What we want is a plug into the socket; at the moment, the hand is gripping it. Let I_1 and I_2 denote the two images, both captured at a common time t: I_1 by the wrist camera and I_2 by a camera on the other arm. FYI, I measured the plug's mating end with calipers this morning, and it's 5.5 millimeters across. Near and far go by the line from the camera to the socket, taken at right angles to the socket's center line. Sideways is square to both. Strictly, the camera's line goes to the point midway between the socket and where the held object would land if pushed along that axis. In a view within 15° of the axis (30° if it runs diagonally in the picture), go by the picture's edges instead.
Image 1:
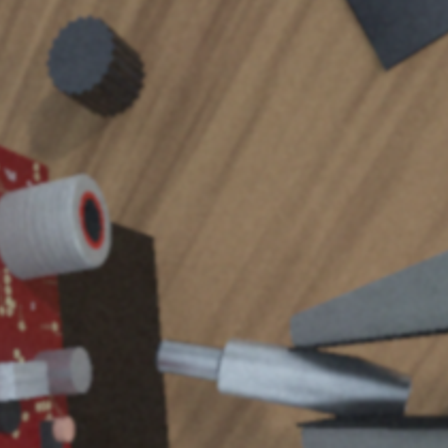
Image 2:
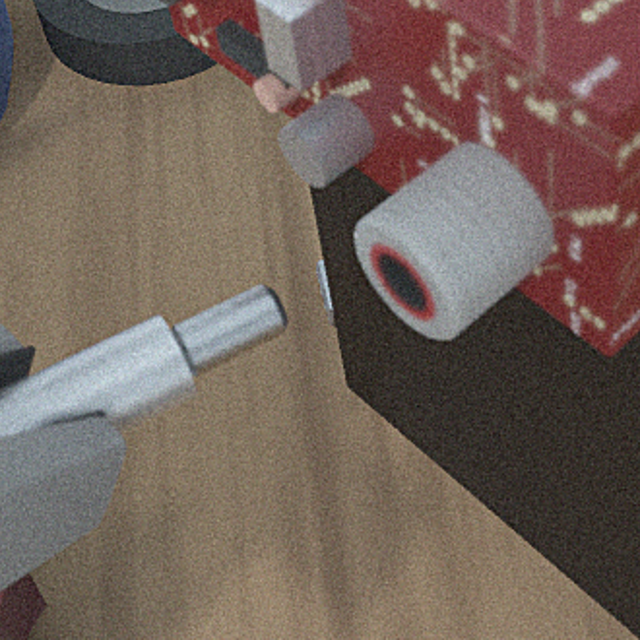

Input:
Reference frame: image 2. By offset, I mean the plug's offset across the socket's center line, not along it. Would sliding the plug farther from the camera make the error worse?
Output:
Yes
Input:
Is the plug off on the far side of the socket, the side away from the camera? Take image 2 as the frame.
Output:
Yes
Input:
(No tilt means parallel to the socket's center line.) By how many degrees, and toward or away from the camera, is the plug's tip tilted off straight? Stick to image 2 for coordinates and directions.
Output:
7 degrees, toward the camera.
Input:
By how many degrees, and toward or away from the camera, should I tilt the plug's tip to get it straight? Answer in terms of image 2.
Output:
7 degrees, away from the camera.
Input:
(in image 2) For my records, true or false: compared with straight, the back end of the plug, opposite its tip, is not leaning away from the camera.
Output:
False
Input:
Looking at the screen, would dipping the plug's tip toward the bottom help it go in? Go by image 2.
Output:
No
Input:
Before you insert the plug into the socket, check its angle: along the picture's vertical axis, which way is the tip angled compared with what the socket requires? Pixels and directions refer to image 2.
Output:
Down
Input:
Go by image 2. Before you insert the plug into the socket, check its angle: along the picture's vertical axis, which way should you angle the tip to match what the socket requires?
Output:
Up
